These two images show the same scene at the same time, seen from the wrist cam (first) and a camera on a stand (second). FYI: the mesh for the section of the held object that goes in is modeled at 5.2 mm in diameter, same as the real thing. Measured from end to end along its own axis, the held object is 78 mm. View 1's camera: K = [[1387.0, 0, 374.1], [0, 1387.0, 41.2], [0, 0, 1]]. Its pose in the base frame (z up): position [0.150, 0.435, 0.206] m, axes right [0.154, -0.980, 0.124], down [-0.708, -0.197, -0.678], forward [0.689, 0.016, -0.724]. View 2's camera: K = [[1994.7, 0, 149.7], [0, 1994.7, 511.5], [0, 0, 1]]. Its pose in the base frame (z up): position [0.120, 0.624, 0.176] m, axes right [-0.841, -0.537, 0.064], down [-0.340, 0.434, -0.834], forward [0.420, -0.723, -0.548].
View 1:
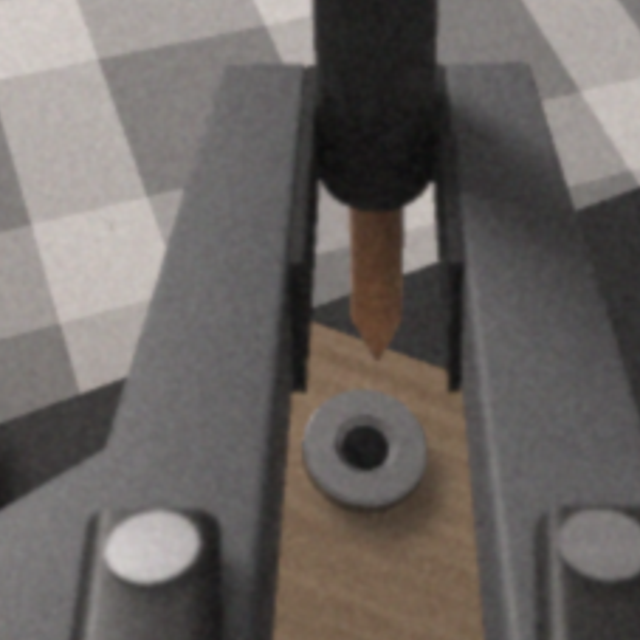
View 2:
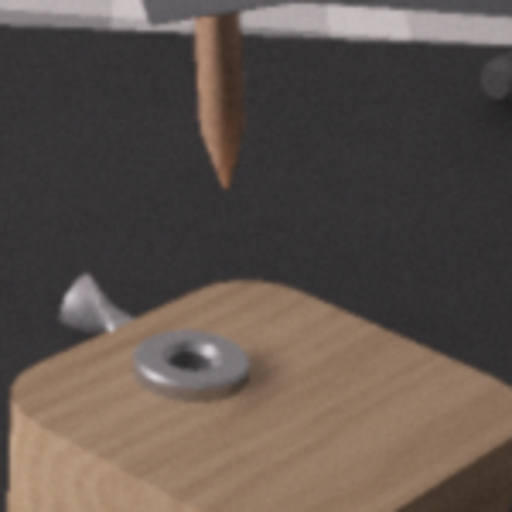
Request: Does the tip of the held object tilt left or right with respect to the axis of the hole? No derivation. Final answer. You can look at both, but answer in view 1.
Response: right

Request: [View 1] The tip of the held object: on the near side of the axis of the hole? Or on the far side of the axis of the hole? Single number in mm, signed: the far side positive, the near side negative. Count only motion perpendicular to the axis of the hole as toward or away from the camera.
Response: -3.4

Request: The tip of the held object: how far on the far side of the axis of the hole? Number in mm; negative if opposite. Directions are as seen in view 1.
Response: -3.4

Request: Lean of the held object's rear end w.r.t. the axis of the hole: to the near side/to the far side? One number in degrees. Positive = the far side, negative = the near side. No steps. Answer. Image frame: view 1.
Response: 3

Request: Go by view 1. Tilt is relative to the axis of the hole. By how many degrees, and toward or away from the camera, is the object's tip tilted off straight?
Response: 3 degrees, toward the camera.

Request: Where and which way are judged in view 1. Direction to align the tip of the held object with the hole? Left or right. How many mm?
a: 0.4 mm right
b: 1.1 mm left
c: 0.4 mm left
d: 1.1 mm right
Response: d
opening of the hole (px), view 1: [366, 444]
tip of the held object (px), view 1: [377, 358]
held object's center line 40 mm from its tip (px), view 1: [375, 78]
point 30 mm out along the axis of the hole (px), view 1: [401, 307]
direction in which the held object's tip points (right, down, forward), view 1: [0.00, 0.74, 0.67]
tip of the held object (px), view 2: [226, 185]
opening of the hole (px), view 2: [192, 356]
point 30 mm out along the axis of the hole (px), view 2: [211, 134]
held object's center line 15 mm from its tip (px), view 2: [220, 69]
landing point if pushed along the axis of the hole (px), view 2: [209, 368]
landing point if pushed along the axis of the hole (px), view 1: [350, 467]
